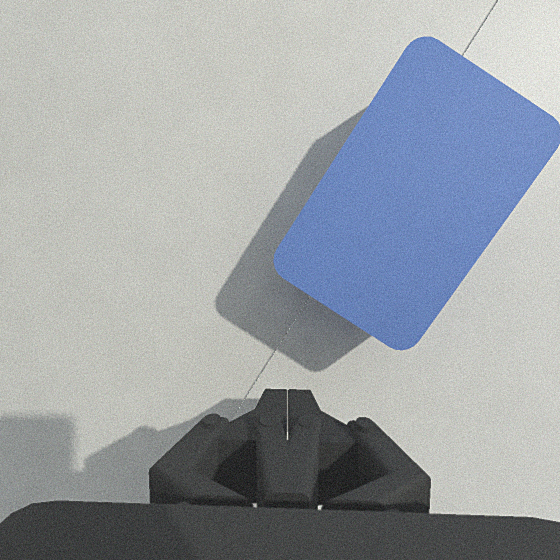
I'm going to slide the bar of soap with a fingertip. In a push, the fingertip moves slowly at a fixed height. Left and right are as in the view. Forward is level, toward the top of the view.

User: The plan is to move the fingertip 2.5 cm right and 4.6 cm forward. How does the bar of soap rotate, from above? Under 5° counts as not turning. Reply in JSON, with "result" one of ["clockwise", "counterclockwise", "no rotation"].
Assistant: {"result": "no rotation"}

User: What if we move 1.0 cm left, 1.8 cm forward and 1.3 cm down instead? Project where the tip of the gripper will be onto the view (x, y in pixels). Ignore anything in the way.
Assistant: [262, 349]

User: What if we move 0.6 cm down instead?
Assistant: [287, 402]
